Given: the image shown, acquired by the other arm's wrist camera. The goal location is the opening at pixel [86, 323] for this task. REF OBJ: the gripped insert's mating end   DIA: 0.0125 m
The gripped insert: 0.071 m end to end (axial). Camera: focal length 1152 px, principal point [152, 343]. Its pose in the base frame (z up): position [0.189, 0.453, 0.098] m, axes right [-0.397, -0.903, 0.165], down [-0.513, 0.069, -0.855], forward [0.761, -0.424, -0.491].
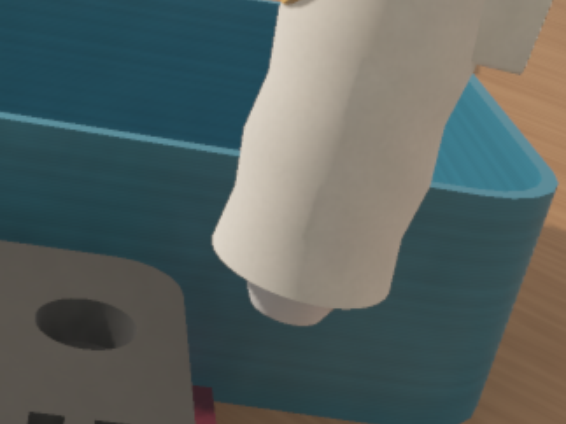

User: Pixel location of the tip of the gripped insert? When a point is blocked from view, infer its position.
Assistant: [285, 306]
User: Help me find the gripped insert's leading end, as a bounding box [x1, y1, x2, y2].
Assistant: [250, 287, 321, 325]
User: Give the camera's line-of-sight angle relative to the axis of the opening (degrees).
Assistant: 61.0°
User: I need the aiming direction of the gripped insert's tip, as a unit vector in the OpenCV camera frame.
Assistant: [-0.23, 0.84, 0.49]
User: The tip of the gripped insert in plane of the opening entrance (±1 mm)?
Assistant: no
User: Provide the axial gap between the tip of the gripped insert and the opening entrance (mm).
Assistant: 6.0 mm
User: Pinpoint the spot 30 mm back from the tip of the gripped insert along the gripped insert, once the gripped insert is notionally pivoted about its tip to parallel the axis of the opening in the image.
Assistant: [345, 73]
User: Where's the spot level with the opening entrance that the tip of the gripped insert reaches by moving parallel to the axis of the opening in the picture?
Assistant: [275, 347]
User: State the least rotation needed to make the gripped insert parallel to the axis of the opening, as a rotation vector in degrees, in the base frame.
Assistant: [-3, 2, 0]
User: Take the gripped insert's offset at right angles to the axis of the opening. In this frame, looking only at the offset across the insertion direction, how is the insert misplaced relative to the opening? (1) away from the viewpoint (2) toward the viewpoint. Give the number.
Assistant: 1
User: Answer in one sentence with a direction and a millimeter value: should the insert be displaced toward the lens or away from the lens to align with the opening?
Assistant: It should be displaced 3.9 mm toward the lens.
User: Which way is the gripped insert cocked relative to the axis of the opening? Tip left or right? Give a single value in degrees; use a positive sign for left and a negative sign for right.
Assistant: 3.9
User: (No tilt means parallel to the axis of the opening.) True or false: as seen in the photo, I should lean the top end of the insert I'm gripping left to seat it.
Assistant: True
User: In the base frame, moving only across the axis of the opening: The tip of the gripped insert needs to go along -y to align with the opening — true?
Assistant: no
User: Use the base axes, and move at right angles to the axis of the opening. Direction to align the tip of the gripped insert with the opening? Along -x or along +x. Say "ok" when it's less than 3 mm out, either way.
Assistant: +x
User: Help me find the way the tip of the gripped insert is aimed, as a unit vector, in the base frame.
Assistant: [0.03, 0.06, -1.00]
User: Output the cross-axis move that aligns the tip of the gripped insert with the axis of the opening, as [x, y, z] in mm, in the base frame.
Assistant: [8.9, 22.7, 0.0]
